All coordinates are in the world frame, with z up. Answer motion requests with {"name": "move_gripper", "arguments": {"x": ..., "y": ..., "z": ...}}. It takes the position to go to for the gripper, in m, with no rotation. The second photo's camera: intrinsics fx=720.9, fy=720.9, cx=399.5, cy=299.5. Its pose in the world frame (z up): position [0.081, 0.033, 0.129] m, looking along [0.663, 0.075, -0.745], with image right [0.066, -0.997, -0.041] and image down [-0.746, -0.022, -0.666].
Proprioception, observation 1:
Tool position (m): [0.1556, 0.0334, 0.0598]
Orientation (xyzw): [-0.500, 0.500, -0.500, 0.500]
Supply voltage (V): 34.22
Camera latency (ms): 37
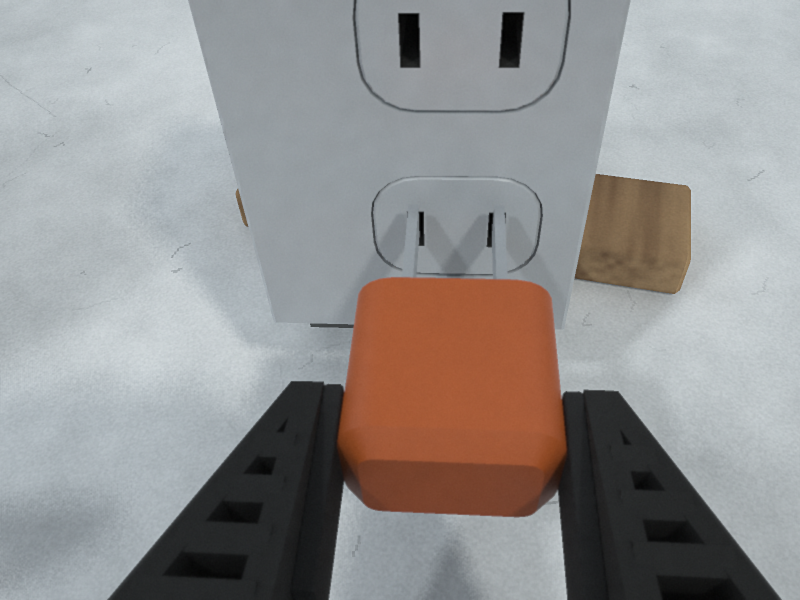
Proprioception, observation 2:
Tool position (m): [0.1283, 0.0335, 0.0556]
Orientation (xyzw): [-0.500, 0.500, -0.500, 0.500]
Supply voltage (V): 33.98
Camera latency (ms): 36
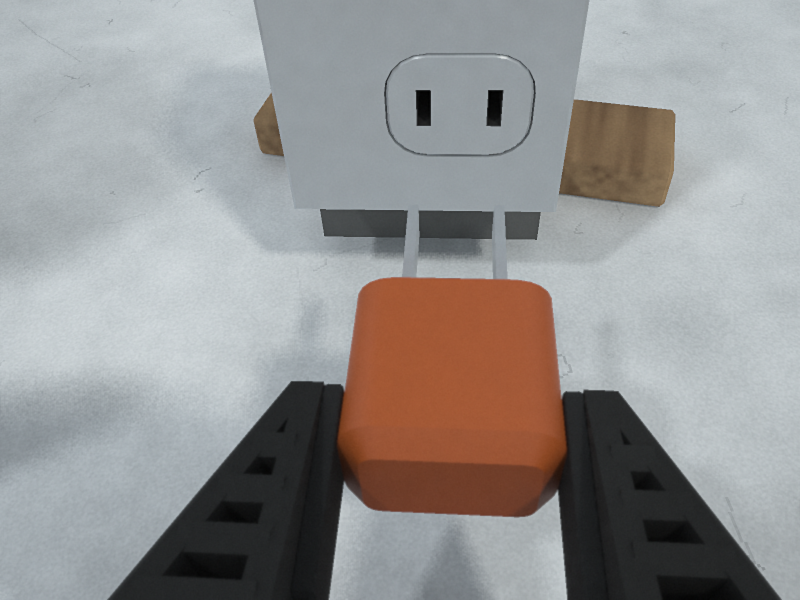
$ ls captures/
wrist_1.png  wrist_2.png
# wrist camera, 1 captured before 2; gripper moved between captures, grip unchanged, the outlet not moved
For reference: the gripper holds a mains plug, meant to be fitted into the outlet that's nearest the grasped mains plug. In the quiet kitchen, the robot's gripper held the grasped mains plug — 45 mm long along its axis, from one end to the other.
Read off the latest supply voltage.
33.98 V

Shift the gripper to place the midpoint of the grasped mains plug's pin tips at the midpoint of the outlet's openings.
{"name": "move_gripper", "arguments": {"x": 0.1578, "y": 0.0334, "z": 0.0556}}

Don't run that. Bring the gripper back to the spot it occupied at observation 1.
{"name": "move_gripper", "arguments": {"x": 0.1556, "y": 0.0334, "z": 0.0598}}
